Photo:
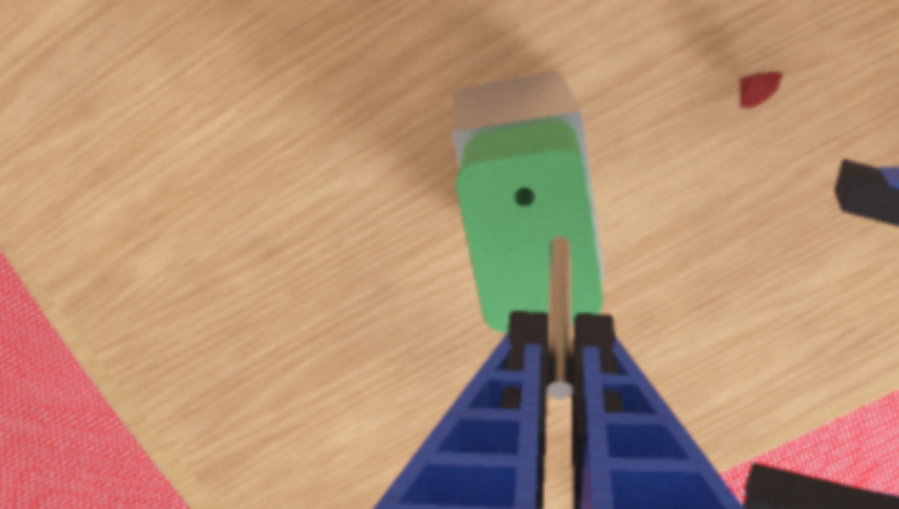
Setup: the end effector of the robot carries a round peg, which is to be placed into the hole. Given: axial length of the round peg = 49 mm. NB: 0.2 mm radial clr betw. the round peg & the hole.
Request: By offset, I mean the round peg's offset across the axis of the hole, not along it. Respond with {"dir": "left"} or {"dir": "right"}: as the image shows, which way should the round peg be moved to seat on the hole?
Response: {"dir": "left"}
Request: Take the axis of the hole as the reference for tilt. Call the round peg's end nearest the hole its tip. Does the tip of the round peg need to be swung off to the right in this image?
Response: No.
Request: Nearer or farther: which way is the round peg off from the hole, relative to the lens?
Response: Farther
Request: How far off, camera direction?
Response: 5 mm too far from the camera.
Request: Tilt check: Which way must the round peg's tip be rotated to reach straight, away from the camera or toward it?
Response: The tip must be rotated 16° away from the camera.
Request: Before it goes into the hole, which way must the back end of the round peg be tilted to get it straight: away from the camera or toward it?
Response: The back end must be tilted 16° toward the camera.
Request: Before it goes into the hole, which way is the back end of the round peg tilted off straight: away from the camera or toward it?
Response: The back end is tilted 16° away from the camera.
